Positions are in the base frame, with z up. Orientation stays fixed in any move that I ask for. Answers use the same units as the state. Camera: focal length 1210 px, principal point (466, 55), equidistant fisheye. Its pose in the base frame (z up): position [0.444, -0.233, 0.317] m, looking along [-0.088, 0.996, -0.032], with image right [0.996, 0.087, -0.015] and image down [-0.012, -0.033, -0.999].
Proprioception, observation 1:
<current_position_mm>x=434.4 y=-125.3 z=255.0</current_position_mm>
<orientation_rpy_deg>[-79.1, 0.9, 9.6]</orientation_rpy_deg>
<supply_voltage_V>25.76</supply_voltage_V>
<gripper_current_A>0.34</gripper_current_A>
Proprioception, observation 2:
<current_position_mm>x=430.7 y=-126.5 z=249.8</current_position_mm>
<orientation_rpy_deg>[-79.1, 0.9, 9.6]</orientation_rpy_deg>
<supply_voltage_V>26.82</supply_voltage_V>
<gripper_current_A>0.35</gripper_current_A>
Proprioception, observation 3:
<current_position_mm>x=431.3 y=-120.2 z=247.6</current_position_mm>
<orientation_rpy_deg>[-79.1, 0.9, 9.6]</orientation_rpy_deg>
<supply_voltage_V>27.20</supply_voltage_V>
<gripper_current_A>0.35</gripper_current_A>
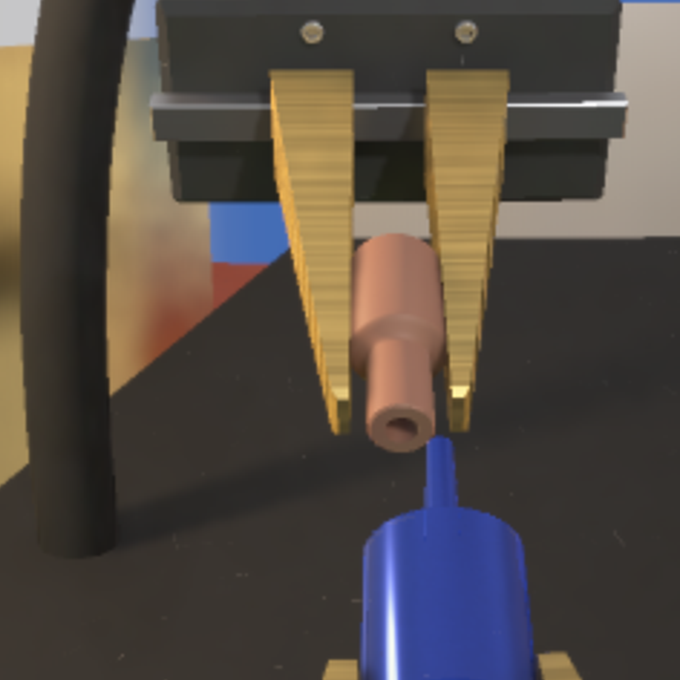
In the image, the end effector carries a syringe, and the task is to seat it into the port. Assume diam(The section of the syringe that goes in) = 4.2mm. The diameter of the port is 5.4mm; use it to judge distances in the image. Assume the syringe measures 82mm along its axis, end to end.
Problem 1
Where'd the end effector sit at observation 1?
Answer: x=434.4 y=-125.3 z=255.0
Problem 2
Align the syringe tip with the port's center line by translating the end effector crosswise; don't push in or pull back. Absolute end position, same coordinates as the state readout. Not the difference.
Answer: x=425.5 y=-111.7 z=226.8
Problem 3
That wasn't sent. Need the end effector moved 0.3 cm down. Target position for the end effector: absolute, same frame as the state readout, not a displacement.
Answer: x=431.3 y=-120.2 z=244.6
